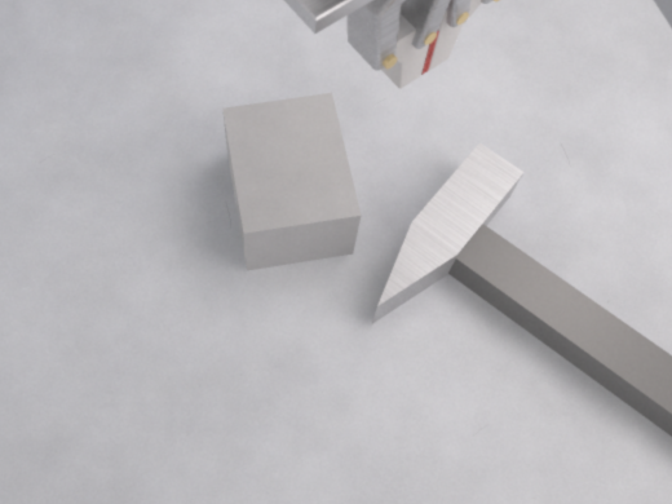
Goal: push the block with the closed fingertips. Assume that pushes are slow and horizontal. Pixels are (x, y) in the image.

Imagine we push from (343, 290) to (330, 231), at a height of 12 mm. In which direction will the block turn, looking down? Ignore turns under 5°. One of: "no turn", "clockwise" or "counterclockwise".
counterclockwise
